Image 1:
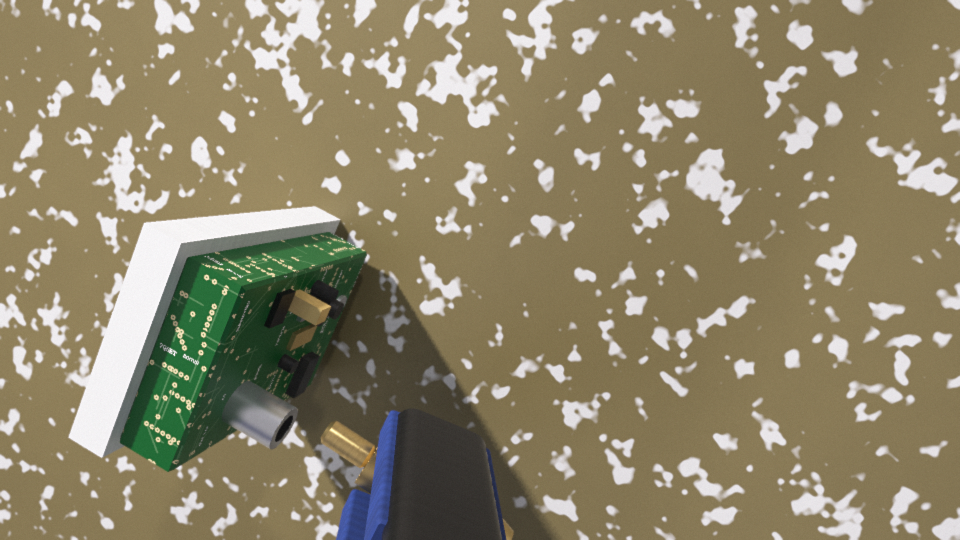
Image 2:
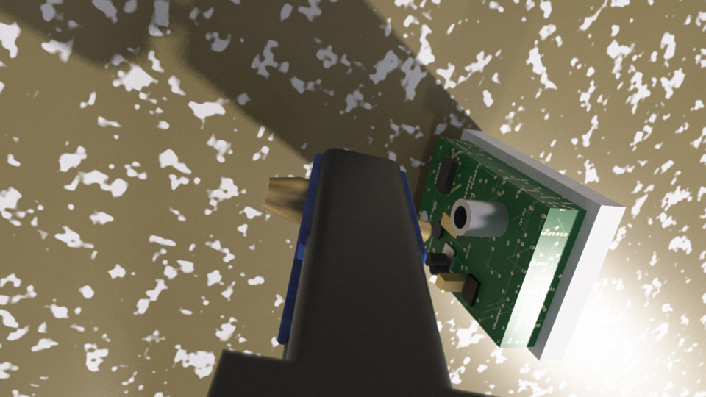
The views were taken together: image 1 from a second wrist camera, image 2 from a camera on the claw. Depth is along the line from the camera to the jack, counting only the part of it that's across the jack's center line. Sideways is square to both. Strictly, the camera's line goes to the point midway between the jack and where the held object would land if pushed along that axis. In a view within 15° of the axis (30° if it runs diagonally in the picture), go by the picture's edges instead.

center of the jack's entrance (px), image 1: (284, 428)
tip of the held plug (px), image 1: (326, 429)
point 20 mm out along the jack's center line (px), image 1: (364, 475)
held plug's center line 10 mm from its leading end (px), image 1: (366, 456)
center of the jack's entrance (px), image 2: (460, 217)
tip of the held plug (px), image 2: (428, 232)
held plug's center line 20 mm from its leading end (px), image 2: (359, 215)
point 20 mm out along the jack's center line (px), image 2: (393, 212)
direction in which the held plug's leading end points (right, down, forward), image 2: [0.92, 0.23, 0.30]
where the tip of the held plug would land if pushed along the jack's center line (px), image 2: (456, 233)
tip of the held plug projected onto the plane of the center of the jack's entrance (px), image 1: (291, 409)
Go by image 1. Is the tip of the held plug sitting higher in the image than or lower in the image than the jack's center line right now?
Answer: higher
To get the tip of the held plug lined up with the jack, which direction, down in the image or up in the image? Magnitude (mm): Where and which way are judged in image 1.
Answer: down, 4 mm
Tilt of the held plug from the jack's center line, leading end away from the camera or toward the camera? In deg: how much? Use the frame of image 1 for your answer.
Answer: toward, 10°
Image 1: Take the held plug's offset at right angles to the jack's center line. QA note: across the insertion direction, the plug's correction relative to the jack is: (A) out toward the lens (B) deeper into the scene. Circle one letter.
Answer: B
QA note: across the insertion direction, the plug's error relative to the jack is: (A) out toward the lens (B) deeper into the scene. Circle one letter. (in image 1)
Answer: A
